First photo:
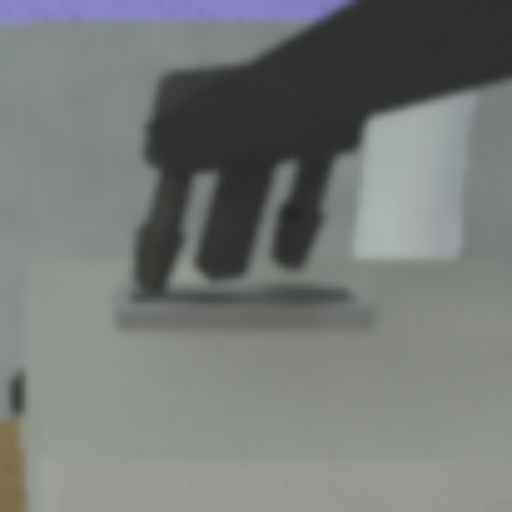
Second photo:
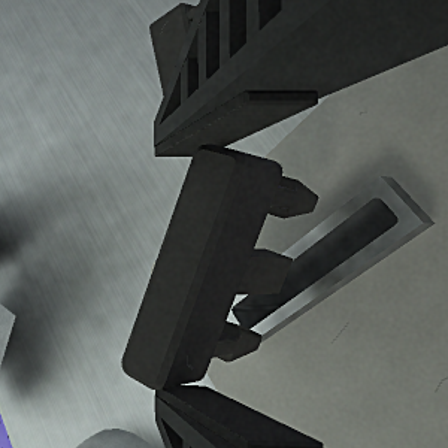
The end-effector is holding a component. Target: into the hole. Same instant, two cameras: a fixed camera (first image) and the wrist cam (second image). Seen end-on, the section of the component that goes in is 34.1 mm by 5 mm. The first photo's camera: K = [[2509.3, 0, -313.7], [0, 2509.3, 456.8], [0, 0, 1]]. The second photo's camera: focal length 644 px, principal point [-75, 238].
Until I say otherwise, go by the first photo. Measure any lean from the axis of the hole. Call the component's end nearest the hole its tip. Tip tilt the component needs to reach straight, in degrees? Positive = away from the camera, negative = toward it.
-5°
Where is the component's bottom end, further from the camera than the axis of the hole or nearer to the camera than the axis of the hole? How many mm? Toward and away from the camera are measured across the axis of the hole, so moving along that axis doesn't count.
Further, 1.9 mm
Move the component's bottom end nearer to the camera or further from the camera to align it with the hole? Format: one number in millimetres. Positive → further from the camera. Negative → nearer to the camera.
-1.9
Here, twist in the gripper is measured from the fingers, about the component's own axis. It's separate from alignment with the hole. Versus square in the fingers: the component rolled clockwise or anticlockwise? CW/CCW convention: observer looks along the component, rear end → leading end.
Clockwise
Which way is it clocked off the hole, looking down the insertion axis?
Counterclockwise
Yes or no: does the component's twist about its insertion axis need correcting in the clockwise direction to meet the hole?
Yes
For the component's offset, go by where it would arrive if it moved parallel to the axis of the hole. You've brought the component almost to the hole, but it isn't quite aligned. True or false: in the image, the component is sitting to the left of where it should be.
True
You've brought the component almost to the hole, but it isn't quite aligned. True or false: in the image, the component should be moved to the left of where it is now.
False
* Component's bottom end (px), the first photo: [218, 274]
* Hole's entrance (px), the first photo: [242, 296]
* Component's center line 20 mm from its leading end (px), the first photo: [250, 159]
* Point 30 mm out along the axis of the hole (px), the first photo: [253, 112]
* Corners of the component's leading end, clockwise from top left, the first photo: [130, 278], [285, 254], [305, 269], [149, 294]
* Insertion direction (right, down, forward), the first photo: [0.04, 0.90, 0.44]
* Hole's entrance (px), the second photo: [305, 270]
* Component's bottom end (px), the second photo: [273, 271]
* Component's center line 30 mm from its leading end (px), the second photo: [192, 270]
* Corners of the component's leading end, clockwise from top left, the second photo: [291, 187], [319, 195], [256, 352], [231, 339]
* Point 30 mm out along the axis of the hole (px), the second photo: [192, 271]
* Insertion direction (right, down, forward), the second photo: [0.88, 0.01, 0.47]
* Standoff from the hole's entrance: 2.8 mm
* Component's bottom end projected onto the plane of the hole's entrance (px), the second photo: [283, 270]
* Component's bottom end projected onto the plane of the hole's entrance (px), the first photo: [217, 290]
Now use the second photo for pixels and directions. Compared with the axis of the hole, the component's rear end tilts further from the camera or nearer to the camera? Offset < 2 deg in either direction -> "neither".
Nearer
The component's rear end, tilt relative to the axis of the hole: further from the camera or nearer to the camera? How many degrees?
Nearer, 12 deg
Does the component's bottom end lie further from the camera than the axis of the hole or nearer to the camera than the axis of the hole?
Further
